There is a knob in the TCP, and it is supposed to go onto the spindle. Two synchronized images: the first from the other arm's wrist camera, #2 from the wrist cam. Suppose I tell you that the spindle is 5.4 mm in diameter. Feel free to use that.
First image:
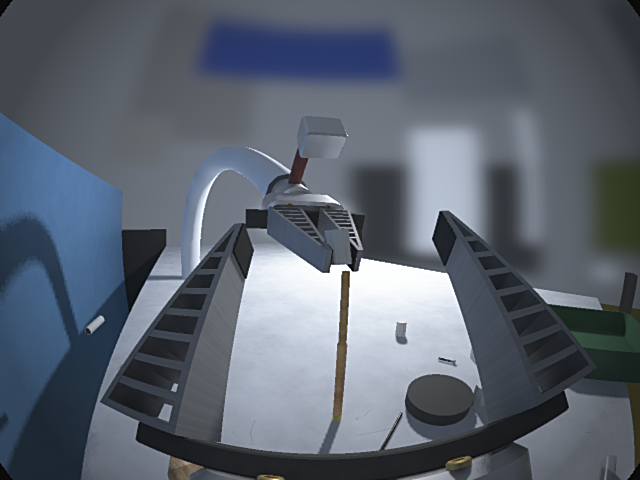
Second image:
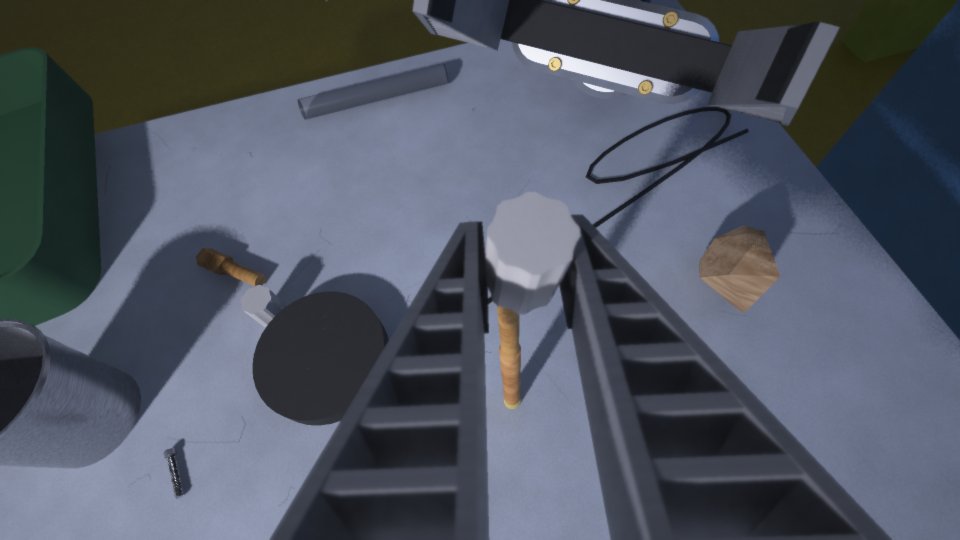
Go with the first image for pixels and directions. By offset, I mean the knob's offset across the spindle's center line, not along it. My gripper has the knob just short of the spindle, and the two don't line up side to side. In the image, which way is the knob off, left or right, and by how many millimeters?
Left, 3.7 mm

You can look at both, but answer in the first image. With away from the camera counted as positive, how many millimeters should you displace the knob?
-1.8 mm

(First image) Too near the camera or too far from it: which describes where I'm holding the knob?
Too far from it.

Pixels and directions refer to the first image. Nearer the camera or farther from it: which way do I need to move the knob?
Nearer the camera.

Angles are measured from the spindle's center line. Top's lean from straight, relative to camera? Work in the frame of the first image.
3° away from the camera.

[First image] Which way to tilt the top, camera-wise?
Toward the camera.

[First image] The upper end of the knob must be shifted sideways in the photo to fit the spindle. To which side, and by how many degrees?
Right, 7°

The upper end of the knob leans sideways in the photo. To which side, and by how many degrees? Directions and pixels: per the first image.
Left, 7°

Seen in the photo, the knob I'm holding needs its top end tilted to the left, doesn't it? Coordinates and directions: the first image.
No
